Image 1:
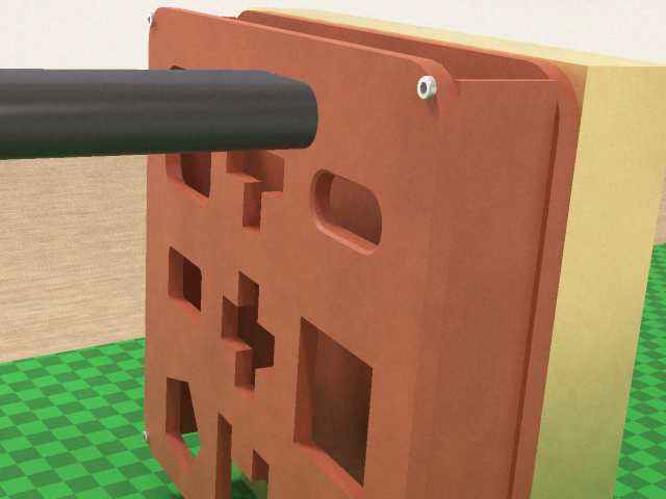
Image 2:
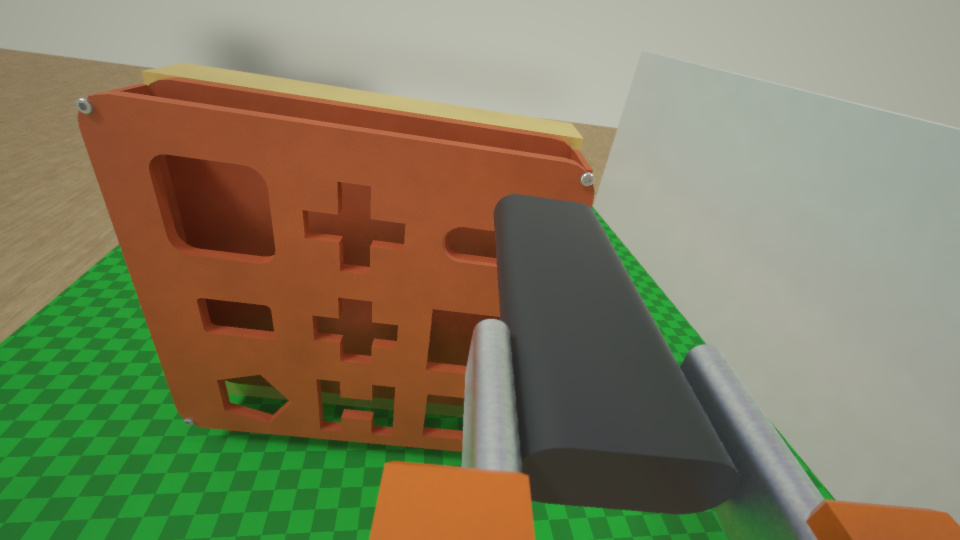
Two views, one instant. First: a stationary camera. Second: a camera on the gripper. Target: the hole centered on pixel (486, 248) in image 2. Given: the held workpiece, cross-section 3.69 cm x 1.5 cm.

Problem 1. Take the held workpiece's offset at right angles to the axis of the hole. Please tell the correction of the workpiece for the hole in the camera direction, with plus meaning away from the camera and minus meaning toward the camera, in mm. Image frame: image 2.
+24.3 mm

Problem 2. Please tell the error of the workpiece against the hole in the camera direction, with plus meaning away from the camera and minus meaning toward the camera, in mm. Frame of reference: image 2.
-24.3 mm

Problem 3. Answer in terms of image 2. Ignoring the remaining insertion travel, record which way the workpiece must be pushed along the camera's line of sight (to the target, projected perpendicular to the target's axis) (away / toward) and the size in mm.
Away, 24.3 mm

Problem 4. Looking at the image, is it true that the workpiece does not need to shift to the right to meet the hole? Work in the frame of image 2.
Yes

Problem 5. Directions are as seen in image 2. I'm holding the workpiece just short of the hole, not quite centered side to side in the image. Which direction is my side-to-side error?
Rightward.

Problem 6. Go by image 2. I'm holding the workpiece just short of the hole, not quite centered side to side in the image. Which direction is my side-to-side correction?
Leftward.
